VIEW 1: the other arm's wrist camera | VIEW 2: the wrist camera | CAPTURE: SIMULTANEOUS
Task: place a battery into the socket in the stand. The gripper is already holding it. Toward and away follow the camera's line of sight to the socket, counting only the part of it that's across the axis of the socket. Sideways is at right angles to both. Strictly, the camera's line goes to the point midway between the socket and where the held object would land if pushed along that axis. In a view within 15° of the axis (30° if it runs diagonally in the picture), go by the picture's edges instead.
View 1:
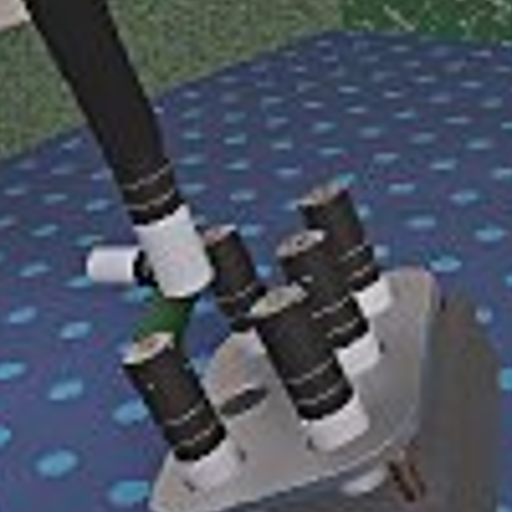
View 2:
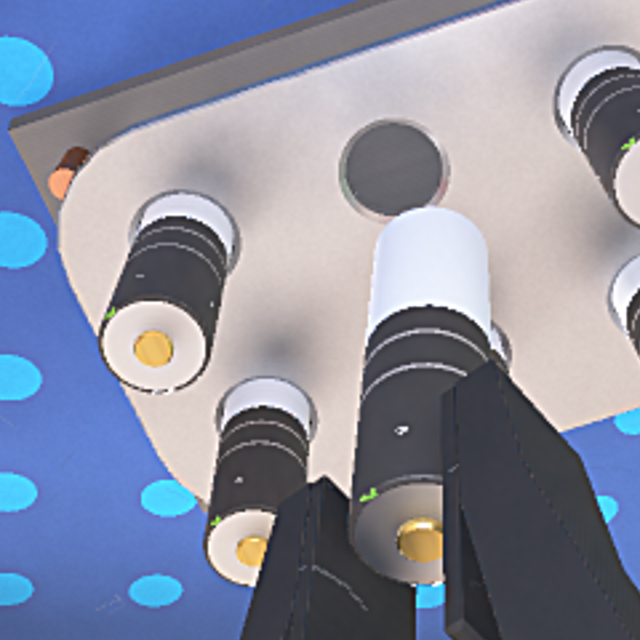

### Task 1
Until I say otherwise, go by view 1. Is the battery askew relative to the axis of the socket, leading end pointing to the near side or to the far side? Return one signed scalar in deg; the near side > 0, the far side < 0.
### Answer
-9

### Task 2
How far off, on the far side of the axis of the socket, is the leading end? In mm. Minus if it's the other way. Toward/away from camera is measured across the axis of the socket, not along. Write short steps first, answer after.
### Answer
View 1: leading end at (188, 283), socket at (241, 399)
View 2: leading end at (431, 255), socket at (394, 172)
Let g be the gap along the axis, d the offset away from view 1's camera, and s the offset to the right in view 1
s ≈ 1.5 mm
In view 1 it looks 33.1 mm out along the axis: 0.93 g + 0.38 d = 33.1
In view 2 it looks 3.2 mm across the axis (right is positive): 0.81 d + 0.58 s = 3.2
Solving: g = 34.4 mm, d = 2.9 mm
Final answer: 2.9
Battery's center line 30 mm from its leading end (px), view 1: (146, 182)
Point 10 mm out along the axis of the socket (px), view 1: (225, 368)
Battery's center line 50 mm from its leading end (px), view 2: (423, 535)
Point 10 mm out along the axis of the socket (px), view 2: (397, 195)
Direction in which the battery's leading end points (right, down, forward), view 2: [0.00, -0.59, 0.81]
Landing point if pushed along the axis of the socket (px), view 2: (415, 167)
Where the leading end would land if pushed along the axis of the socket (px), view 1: (244, 393)

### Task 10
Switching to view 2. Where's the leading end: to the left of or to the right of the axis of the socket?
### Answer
Right

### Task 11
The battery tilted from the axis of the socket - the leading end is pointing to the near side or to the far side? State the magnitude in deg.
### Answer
Near side, 8°
